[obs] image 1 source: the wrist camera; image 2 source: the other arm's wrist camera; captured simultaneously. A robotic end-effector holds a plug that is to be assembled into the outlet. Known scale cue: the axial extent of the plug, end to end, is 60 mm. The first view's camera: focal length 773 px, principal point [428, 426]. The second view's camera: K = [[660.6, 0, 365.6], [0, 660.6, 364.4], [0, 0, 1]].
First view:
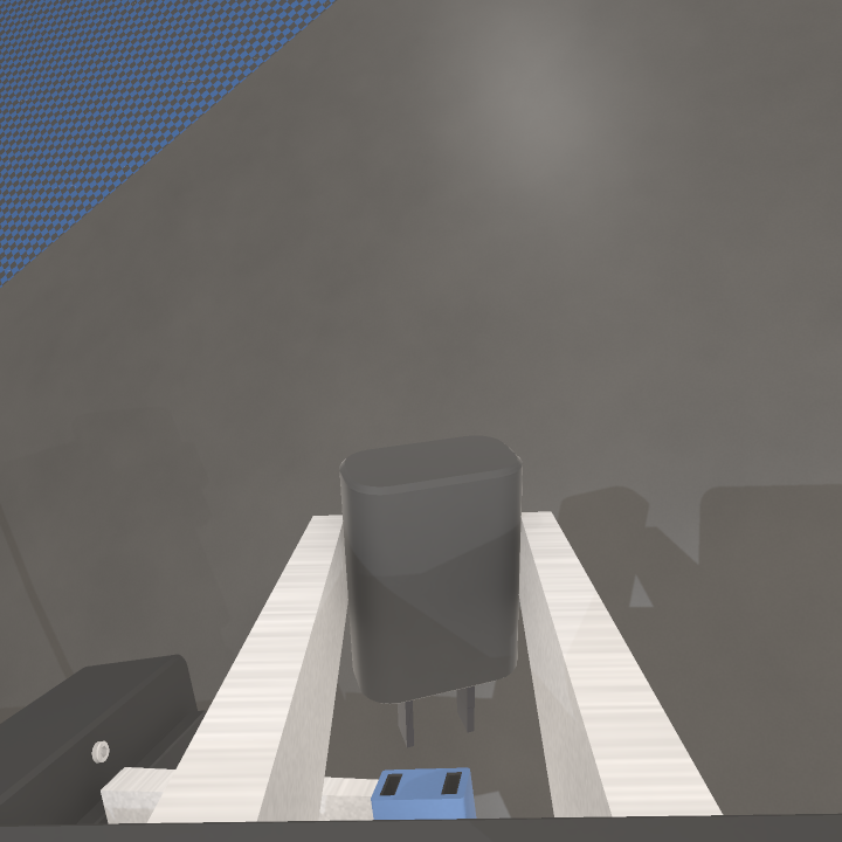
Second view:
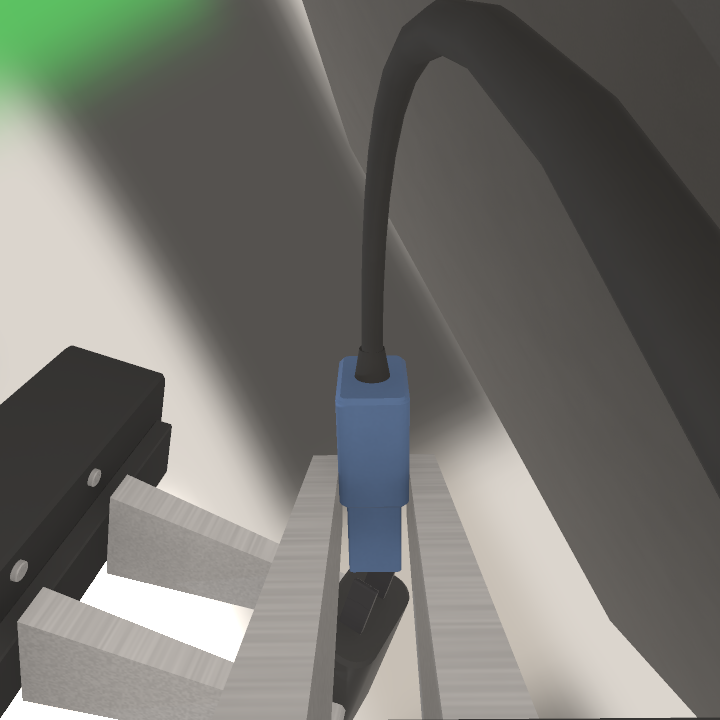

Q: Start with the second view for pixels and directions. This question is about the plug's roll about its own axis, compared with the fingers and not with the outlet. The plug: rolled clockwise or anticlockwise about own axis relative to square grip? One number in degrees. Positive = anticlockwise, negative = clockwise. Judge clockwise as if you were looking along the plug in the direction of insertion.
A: 17.5

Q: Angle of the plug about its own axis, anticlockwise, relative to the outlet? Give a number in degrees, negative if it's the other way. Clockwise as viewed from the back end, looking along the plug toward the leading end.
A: 26.5

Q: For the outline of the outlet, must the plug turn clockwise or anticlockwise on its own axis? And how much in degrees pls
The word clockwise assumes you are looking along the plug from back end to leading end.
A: clockwise, 26.5°

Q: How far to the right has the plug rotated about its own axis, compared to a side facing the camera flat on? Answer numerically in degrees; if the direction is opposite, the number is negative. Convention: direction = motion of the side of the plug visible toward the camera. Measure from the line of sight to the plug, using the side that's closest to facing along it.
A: -10.3

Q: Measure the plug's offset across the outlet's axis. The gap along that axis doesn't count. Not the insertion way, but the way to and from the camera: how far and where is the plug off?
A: 4.5 mm too far from the camera

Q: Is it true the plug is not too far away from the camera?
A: No

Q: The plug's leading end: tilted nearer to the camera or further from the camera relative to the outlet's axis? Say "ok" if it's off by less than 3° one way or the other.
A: nearer

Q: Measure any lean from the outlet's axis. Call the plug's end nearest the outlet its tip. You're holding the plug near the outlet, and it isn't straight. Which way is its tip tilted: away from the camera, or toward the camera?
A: toward

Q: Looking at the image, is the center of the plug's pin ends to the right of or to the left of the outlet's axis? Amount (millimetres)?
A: right, 0.7 mm

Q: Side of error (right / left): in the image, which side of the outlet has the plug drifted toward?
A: Right

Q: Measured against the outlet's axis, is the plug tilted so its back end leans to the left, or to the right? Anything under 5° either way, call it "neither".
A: left

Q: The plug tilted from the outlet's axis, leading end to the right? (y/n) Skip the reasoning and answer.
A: yes
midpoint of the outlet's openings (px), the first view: [421, 783]
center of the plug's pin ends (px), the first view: [436, 729]
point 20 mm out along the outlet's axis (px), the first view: [408, 690]
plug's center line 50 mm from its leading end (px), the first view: [432, 511]
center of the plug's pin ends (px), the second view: [378, 567]
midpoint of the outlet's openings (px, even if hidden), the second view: [375, 542]
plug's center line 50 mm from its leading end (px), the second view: [333, 683]
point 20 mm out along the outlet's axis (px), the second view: [376, 609]
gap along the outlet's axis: 11.1 mm
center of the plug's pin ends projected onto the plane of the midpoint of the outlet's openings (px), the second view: [377, 530]
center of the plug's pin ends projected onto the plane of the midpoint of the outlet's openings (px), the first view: [443, 781]
